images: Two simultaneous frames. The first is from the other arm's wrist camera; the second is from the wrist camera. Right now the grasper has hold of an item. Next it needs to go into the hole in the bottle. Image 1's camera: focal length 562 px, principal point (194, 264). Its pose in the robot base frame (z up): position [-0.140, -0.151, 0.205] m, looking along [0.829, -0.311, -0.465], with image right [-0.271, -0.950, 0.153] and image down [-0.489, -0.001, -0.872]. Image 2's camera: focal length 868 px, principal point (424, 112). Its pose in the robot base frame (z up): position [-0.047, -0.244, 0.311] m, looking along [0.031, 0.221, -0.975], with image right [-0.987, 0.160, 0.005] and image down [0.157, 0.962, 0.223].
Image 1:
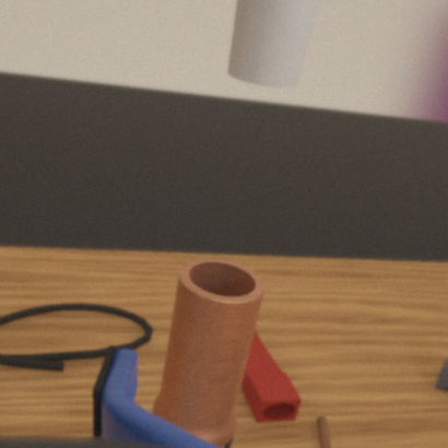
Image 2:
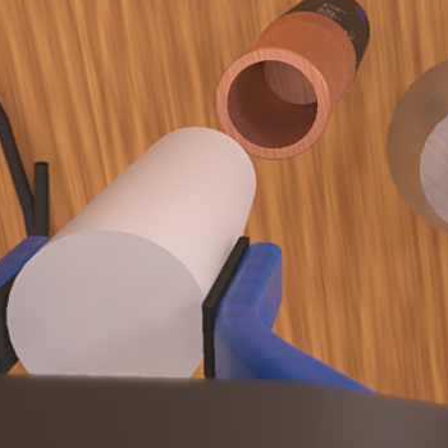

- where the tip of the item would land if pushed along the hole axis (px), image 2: (263, 103)
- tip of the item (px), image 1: (262, 77)
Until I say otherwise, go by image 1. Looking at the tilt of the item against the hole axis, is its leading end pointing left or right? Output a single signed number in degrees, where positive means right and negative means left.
0
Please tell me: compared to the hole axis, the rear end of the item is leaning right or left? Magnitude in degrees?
0°
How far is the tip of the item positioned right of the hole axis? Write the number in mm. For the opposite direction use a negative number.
-0.3
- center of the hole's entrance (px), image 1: (222, 278)
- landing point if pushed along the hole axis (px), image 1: (222, 275)
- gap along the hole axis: 56.7 mm
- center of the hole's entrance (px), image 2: (272, 104)
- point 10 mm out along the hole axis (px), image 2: (264, 115)
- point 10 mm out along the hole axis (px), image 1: (228, 248)
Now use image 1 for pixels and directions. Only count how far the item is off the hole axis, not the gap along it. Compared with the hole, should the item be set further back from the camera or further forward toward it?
Further forward
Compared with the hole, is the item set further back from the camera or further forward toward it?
Further back
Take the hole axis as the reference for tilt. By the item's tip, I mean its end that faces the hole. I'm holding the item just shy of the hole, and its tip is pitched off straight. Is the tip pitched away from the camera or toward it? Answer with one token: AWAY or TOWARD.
AWAY
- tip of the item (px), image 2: (198, 182)
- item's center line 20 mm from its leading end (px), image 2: (168, 229)
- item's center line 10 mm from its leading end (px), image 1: (271, 35)
